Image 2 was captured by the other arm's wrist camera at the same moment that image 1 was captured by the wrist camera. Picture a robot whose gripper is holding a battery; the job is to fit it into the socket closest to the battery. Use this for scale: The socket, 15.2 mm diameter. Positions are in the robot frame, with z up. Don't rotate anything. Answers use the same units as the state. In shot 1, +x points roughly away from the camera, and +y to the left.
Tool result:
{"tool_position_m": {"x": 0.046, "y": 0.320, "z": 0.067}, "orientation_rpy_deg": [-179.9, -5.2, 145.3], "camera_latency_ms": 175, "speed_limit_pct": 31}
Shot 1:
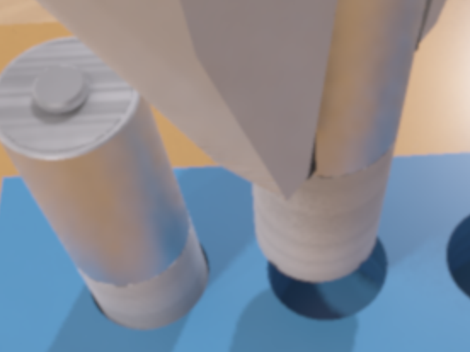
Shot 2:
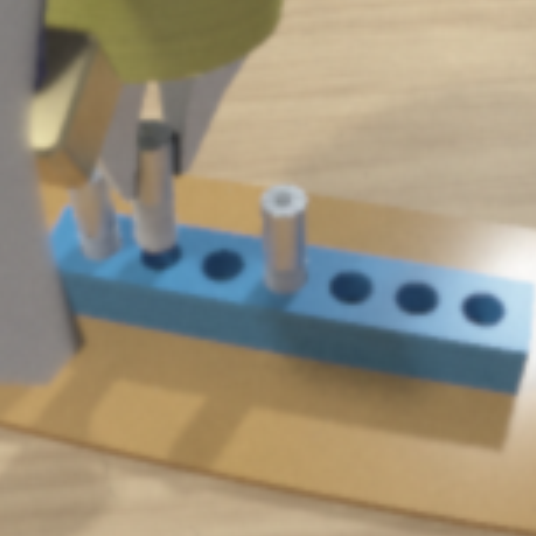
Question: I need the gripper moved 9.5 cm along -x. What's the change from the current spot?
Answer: {"x": -0.095, "y": 0.000, "z": 0.000}
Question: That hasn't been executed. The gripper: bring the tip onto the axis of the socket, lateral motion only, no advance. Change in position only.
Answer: {"x": 0.000, "y": -0.001, "z": 0.000}
